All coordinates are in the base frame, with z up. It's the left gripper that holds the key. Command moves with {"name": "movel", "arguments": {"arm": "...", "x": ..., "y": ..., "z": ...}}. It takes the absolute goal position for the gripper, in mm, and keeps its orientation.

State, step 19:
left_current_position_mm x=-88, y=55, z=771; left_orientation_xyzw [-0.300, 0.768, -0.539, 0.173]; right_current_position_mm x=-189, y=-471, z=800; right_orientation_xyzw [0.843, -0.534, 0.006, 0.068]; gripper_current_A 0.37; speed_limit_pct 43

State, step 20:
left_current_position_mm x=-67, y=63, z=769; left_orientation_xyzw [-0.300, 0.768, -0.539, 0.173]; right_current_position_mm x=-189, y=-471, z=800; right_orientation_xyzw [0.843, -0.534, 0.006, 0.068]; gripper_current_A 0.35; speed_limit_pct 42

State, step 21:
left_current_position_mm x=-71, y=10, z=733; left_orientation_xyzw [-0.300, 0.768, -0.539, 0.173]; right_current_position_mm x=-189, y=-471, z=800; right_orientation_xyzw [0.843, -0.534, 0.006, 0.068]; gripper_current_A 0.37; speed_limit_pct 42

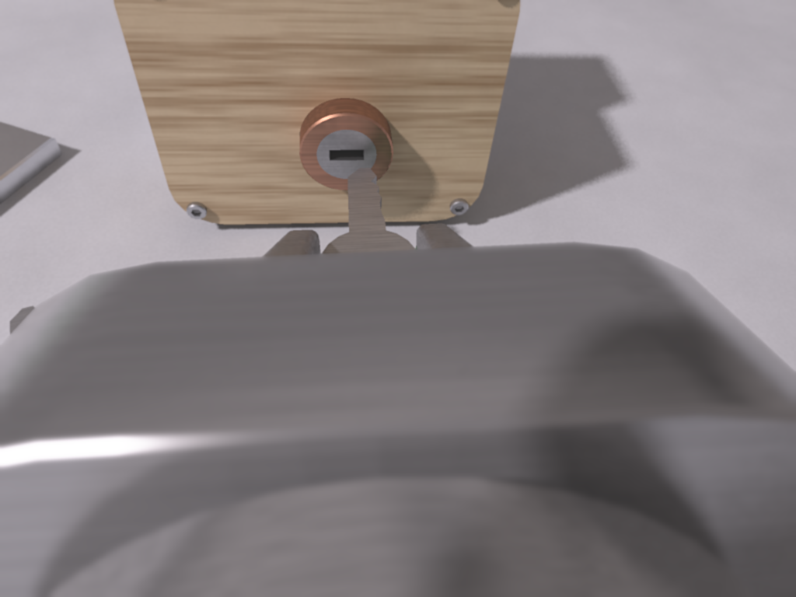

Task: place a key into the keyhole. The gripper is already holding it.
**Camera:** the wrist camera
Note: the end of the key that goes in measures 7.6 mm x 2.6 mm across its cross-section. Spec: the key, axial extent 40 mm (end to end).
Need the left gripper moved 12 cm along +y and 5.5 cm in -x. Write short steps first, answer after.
Now at x=-71, y=10, z=733
Move by x=-55, y=120, z=0
x: -71 - 55 = -126
y: 10 + 120 = 130
z: 733 + 0 = 733
Answer: {"name": "movel", "arguments": {"arm": "left", "x": -126, "y": 130, "z": 733}}
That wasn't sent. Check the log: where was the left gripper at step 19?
x=-88, y=55, z=771
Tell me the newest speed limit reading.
42%
